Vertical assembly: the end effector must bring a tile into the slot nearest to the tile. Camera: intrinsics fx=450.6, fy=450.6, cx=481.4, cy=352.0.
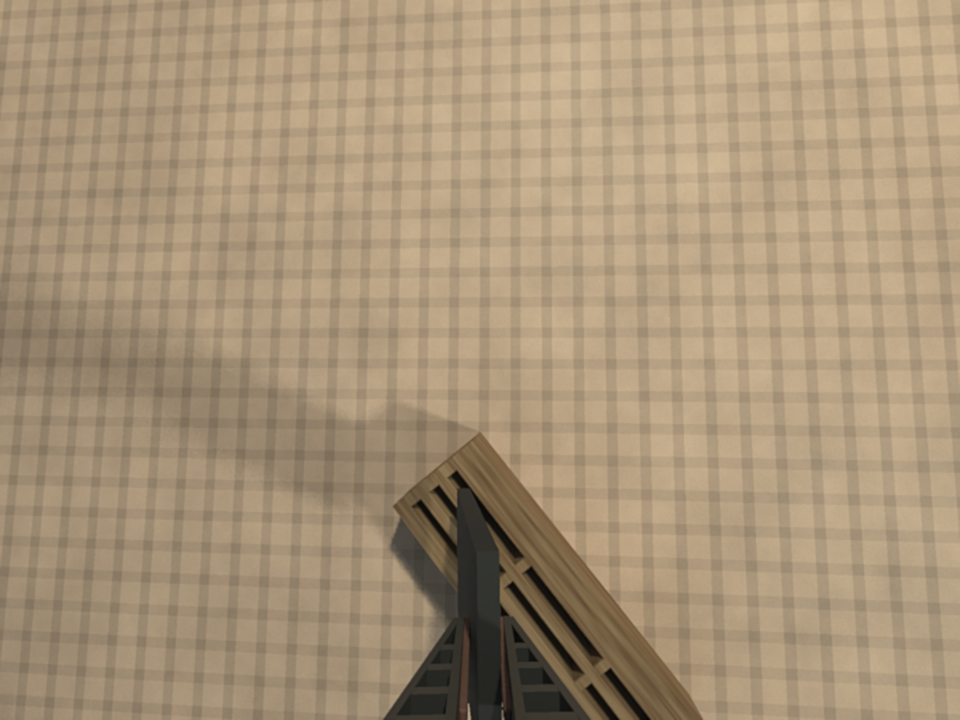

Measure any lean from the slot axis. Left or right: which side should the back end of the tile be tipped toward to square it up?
Left
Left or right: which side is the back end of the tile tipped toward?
Right
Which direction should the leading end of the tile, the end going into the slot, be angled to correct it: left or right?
right
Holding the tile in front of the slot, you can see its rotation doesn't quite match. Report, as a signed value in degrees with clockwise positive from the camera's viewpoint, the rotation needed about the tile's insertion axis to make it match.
-38 degrees
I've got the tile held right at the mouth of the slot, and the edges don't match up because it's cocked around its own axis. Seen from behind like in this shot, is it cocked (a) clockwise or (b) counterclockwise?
a
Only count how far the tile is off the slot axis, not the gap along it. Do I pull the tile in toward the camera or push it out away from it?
Pull it in toward the camera, 2 mm.
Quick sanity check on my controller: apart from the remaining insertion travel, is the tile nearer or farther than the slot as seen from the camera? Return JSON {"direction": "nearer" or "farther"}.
{"direction": "farther"}
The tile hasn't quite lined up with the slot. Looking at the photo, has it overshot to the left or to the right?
It has overshot to the right.
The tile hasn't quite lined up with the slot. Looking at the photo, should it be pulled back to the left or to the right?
It should be pulled back to the left.
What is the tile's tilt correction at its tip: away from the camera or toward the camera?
The tip needs 6° toward the camera.
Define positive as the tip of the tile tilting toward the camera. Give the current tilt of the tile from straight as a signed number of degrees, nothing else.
-6
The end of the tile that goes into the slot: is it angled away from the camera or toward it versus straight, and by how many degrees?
Away from the camera, 6°
